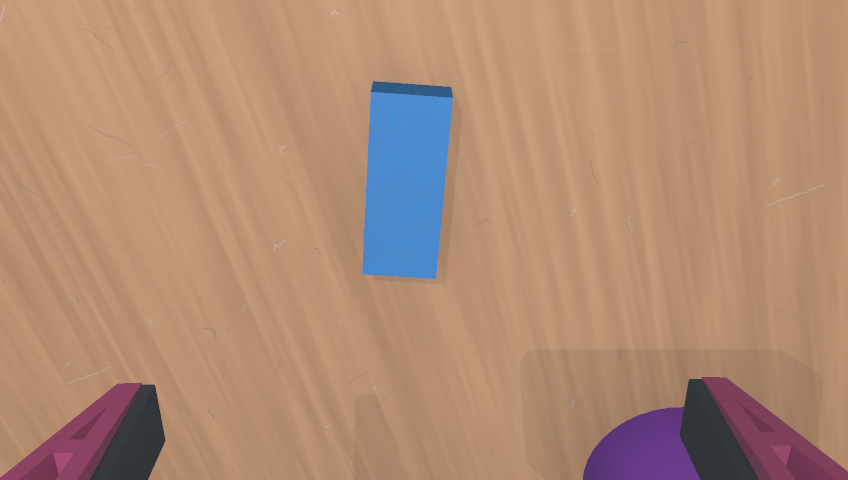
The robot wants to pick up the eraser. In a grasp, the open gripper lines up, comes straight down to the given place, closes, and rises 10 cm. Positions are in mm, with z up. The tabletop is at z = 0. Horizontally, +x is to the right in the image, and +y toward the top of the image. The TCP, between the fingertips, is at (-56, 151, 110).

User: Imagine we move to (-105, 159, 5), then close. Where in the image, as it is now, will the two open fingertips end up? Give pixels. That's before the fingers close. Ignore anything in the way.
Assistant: (94, 148) and (393, 146)

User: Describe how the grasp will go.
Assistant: A finger hits the eraser on the way in.

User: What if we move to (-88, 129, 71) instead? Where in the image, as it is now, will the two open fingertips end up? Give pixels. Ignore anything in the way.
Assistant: (81, 381) and (463, 377)

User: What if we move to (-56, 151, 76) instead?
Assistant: (212, 304) and (629, 300)
